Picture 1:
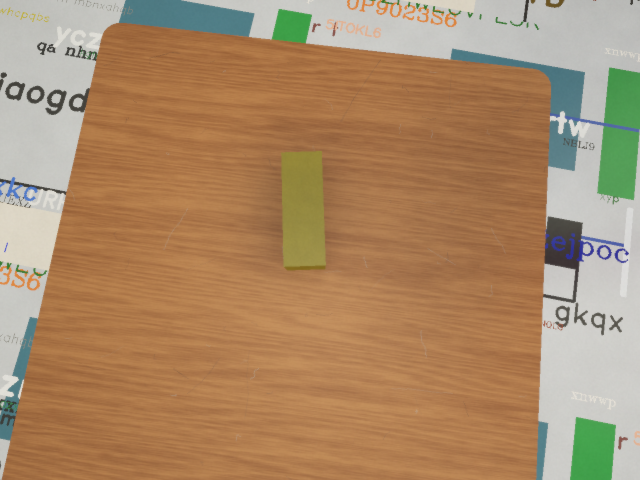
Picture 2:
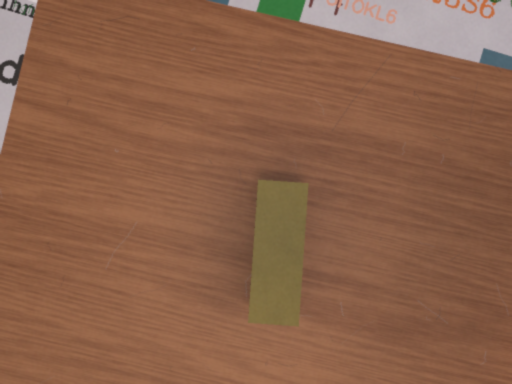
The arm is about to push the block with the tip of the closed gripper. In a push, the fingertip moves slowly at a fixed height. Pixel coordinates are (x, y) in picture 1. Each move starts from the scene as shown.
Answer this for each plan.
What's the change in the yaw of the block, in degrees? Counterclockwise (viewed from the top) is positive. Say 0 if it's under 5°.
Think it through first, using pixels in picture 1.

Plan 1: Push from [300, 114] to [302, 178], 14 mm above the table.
Center of mass: [303, 212]
The line of the push goes through the center of mass.
That leaves almost no lever to turn it.
Answer: 0

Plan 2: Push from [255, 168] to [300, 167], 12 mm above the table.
Center of mass: [303, 212]
Looking along the push, its line passes 30 mm left of the center of mass.
Pushing on the left turns it clockwise.
Answer: -20
